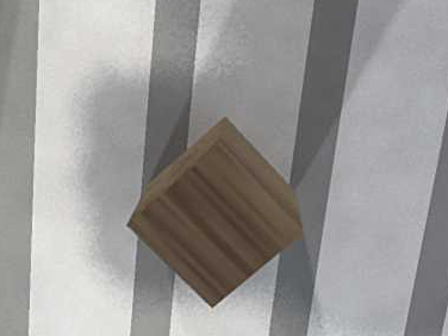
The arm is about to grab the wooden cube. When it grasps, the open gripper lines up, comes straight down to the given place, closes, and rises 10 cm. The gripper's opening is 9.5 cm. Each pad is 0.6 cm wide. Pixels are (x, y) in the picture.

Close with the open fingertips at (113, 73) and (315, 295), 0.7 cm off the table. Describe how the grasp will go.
It's held firmly, and lifts cleanly.
